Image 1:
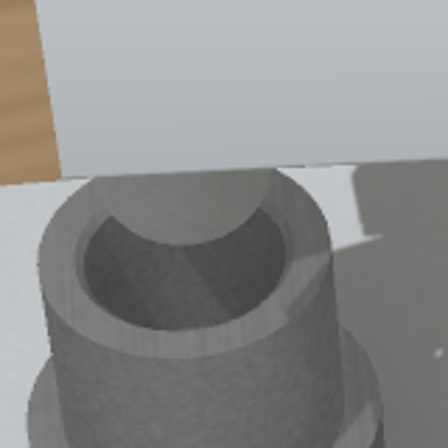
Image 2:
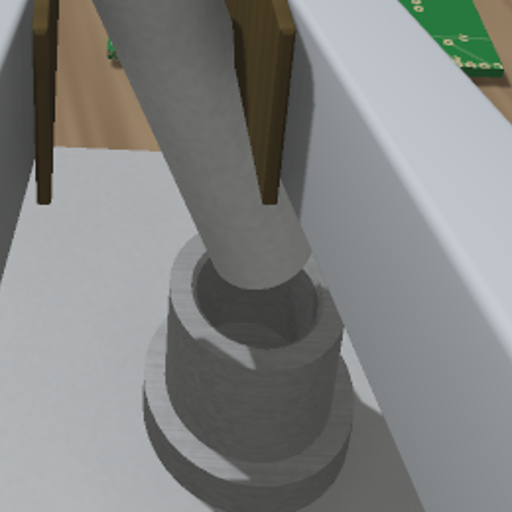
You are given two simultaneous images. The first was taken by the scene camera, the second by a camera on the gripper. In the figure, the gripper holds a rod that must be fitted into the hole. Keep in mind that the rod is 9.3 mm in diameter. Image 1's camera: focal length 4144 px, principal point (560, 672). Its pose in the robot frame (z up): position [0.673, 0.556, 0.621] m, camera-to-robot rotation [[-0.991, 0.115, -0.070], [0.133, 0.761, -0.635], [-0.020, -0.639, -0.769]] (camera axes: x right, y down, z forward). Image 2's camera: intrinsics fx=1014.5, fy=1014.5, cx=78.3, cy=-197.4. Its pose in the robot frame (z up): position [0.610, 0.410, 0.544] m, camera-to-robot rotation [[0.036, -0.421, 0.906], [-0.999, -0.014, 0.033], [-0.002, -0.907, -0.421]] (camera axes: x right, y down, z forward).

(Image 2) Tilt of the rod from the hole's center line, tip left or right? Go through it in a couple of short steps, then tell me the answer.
Tip at (261, 242)
20 mm back along its center line: (188, 69)
If it were straight, that would be at (280, 57)
The difference has a component of 90.3 px left
At about 12.91 px/mm, that's 90.3 / 12.91 = 7.0 mm
Its tail end leans asin(7.0 / 20) = 20° that way, so its tip points right
Answer: Right

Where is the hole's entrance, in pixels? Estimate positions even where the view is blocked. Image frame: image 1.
(184, 252)

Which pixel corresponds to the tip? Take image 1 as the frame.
(182, 164)

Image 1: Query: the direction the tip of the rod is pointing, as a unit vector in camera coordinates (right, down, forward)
[-0.04, 0.32, 0.95]

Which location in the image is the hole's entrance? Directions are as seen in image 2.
(256, 289)

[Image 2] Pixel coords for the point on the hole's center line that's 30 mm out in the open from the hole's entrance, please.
(285, 16)

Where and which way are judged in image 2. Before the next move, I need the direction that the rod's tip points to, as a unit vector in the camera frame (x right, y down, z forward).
[0.36, 0.85, 0.39]

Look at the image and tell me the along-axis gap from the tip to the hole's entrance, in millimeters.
6.5

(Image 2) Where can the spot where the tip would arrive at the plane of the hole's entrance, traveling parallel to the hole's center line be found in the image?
(256, 294)

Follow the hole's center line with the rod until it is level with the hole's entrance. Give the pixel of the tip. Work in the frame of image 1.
(193, 253)

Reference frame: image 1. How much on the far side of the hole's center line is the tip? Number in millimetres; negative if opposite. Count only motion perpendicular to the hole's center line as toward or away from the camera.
-0.1
